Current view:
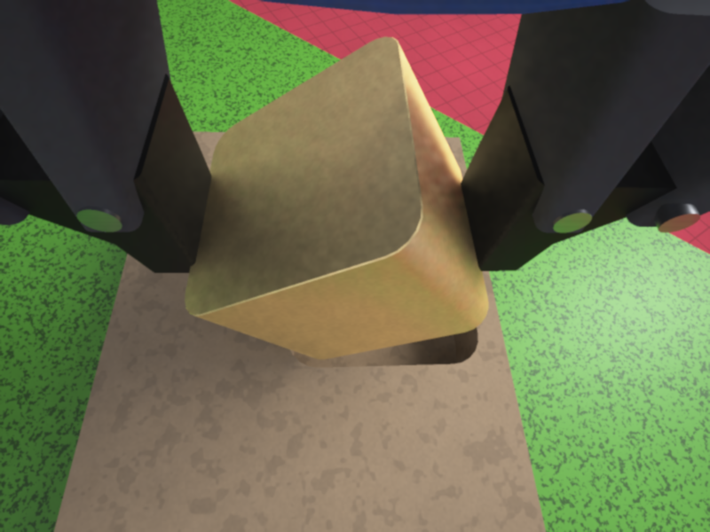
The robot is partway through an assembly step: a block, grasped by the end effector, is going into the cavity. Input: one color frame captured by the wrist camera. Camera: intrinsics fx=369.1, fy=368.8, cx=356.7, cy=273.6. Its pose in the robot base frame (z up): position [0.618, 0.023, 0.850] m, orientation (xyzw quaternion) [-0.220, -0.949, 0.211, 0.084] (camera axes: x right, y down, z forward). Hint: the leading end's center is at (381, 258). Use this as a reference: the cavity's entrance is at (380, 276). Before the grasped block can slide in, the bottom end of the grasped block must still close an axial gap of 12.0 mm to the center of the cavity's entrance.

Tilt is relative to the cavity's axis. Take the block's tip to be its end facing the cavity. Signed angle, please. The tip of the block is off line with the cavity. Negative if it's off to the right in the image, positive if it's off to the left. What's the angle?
-33°
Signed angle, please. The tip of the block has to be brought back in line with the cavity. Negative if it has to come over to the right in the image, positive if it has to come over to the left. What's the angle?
33°
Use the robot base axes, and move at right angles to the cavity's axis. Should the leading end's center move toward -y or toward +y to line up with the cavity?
-y
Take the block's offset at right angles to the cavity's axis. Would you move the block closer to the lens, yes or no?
No
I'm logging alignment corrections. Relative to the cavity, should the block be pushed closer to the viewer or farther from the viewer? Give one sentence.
It should be pushed farther from the viewer.
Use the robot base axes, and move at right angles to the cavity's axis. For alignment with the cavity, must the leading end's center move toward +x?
No
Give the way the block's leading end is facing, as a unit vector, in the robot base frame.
[-0.50, 0.26, -0.83]
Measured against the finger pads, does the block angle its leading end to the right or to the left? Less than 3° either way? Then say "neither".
Right
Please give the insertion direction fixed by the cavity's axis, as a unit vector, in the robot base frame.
[0.00, 0.00, -1.00]
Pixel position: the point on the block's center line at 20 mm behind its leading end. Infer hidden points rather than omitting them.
(331, 211)
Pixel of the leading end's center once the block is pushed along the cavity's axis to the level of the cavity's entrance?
(375, 280)
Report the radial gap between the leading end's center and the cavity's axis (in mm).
1.7
